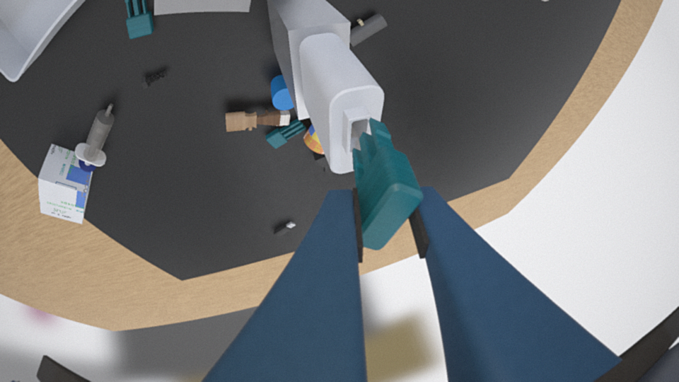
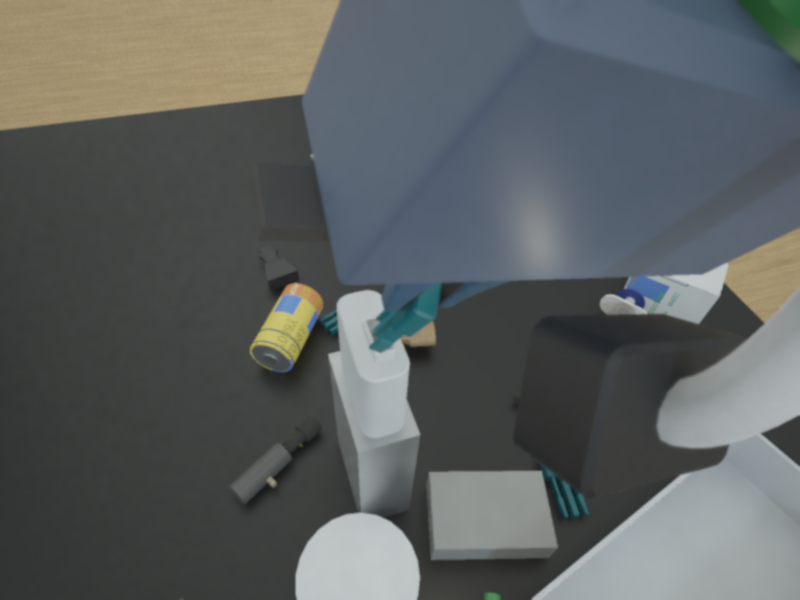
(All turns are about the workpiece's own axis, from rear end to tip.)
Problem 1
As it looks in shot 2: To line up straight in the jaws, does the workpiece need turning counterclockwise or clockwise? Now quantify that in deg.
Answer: Counterclockwise, 27°
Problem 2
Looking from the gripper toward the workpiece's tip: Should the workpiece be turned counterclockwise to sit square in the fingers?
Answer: Yes
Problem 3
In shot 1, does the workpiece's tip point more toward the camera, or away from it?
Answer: Away
